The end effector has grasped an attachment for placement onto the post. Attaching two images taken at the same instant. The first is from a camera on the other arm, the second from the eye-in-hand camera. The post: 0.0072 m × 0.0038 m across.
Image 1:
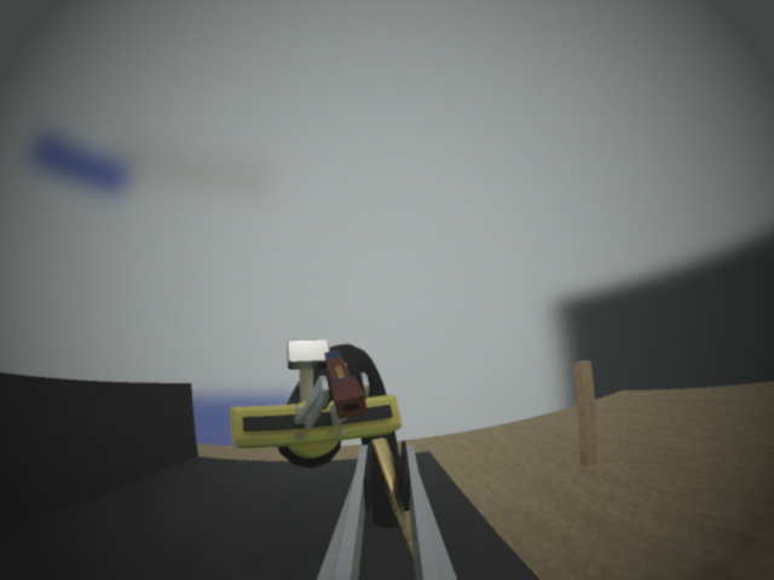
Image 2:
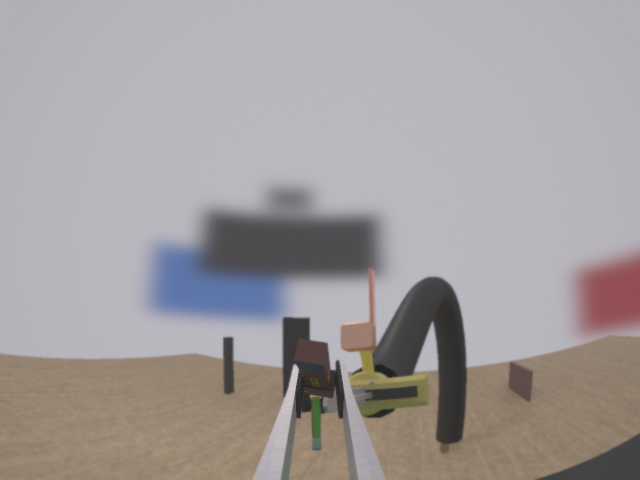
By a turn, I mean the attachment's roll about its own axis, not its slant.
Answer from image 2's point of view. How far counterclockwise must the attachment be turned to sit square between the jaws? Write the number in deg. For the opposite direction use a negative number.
11

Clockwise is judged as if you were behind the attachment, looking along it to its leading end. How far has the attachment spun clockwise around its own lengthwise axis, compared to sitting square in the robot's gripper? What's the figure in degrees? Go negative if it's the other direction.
11

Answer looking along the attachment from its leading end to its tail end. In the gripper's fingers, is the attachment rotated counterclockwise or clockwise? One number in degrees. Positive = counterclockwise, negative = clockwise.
11
